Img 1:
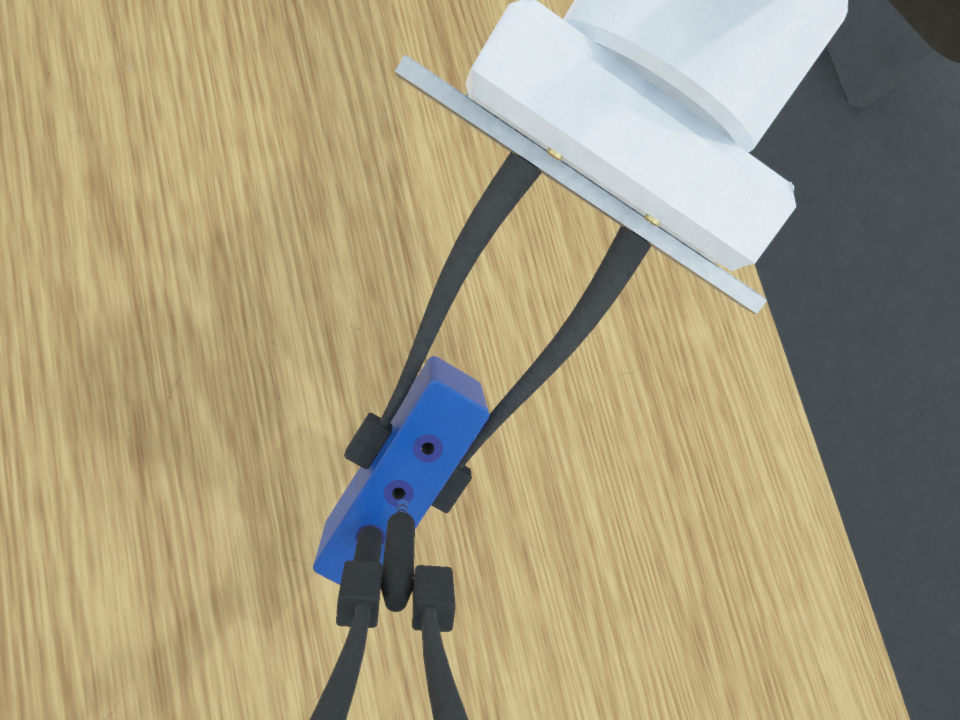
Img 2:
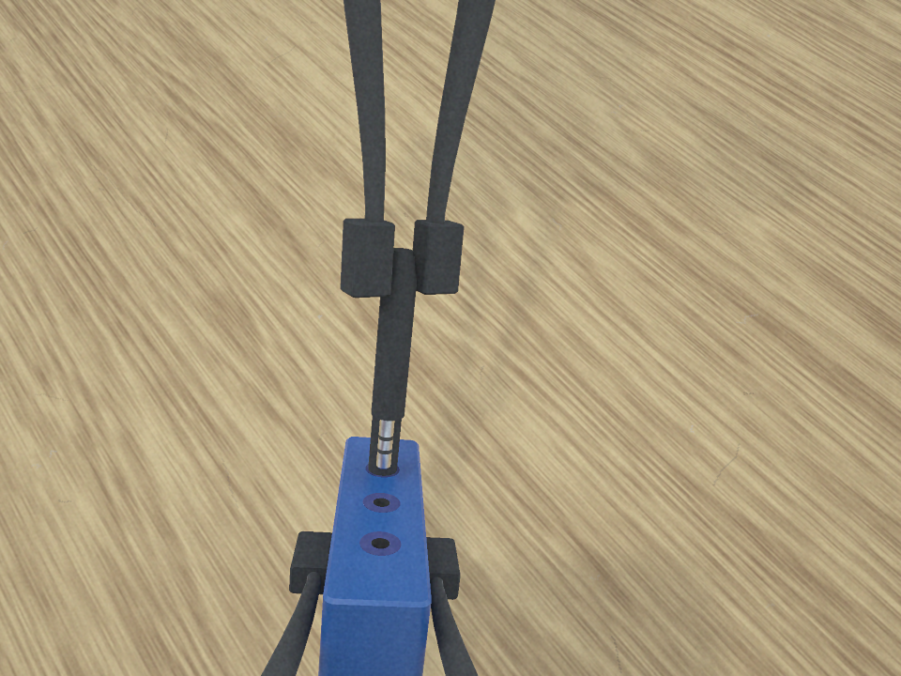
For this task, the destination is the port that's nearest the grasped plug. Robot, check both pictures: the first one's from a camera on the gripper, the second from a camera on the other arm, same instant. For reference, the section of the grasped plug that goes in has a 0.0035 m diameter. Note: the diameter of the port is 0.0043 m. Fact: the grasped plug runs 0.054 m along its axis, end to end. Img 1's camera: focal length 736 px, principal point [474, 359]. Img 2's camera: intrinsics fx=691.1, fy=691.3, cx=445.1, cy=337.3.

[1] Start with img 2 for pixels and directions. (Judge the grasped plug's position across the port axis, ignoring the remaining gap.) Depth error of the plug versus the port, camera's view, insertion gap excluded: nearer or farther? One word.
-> nearer
